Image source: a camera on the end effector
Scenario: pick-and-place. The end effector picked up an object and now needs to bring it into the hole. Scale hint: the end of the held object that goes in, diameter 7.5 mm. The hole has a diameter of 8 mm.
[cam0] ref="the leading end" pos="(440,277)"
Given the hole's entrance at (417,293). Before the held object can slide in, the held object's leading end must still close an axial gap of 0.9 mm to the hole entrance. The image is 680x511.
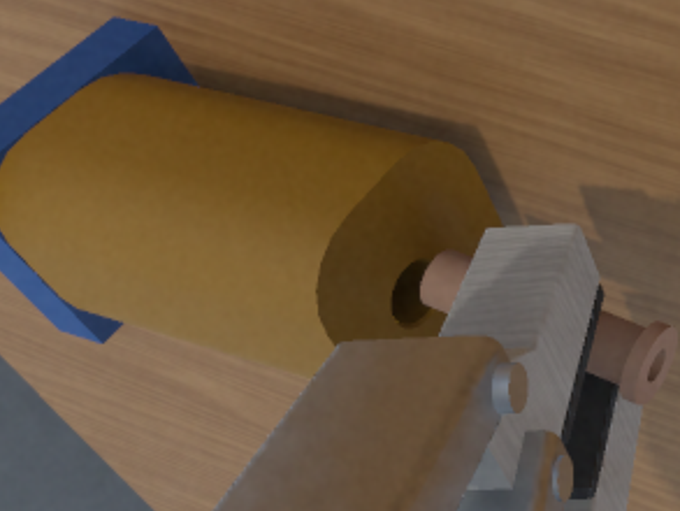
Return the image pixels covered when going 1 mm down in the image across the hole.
8.3
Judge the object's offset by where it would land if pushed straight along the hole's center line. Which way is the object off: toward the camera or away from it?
Away from the camera, 1.9 mm.
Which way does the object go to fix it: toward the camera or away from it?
Toward the camera, 1.9 mm.
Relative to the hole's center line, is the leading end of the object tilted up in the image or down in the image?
up
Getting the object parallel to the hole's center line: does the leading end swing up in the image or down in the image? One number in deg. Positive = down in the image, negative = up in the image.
7
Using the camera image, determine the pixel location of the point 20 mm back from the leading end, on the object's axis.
(581,335)
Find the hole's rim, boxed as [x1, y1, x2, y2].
[393, 261, 440, 325]
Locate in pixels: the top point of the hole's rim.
(428,262)
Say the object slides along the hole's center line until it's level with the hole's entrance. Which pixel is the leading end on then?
(434,275)
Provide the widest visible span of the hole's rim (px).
66
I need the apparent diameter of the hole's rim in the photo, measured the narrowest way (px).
42
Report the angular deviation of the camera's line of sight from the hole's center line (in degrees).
52
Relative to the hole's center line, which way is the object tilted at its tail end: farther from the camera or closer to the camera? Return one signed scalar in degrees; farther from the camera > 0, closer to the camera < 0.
9
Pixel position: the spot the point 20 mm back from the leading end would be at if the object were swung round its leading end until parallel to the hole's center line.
(577,313)
